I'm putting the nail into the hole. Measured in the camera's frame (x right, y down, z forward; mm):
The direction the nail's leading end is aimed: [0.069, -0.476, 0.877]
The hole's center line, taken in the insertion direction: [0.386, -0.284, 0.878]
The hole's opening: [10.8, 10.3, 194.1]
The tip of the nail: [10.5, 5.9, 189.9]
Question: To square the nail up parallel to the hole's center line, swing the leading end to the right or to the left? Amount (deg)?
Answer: 18° right

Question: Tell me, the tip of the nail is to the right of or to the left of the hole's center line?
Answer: Right

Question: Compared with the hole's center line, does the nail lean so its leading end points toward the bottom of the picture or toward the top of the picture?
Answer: Up

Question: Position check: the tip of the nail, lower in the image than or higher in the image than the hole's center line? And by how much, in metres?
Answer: 0.005 m higher
